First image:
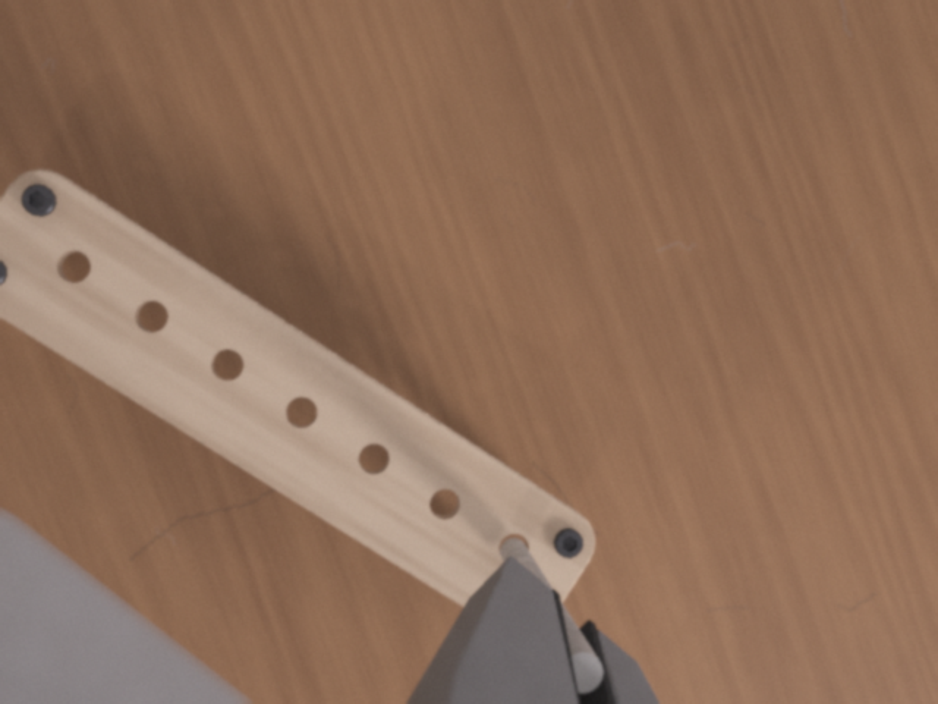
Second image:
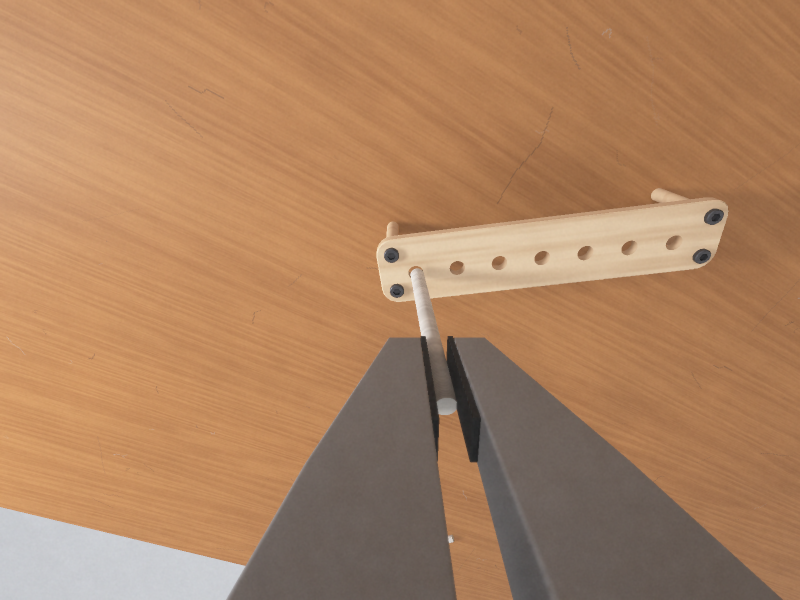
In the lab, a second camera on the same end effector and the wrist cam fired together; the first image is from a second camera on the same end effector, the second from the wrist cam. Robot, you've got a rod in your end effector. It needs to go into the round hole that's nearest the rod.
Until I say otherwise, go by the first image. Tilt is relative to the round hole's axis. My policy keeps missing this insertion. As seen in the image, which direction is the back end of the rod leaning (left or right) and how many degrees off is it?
Left, 3 degrees
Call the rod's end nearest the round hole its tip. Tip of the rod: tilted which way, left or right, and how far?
3° to the right
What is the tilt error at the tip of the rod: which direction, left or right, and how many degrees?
Right, 3°
